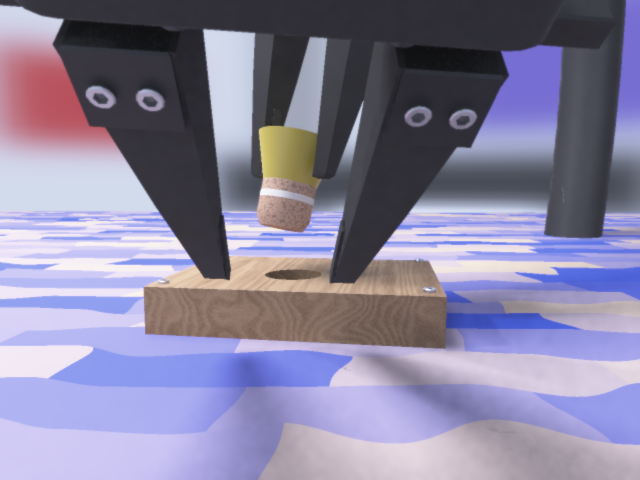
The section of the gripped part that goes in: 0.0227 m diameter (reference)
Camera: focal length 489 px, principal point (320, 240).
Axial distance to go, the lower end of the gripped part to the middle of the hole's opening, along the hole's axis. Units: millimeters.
19.8 mm
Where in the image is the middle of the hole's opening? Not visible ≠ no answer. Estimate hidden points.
(293, 274)
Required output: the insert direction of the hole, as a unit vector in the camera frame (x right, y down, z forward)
[0.00, 0.99, 0.11]
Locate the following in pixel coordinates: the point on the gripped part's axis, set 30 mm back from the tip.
(294, 158)
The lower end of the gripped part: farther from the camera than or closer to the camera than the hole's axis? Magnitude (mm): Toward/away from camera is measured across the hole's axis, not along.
Unclear from this view: probably between 7.0 mm closer and 4.0 mm farther. A closer look or another angle would help.
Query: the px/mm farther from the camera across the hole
0.4
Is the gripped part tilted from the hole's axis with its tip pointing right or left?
Left
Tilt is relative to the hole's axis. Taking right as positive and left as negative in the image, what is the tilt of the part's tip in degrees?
-11.2°
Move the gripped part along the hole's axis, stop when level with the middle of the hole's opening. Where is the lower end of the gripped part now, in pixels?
(281, 274)
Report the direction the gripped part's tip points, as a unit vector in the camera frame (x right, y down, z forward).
[-0.19, 0.98, -0.05]
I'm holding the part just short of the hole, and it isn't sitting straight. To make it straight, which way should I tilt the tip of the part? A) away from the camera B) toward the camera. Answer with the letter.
A
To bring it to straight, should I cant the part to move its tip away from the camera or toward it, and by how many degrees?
Tip away from the camera, 8.8°
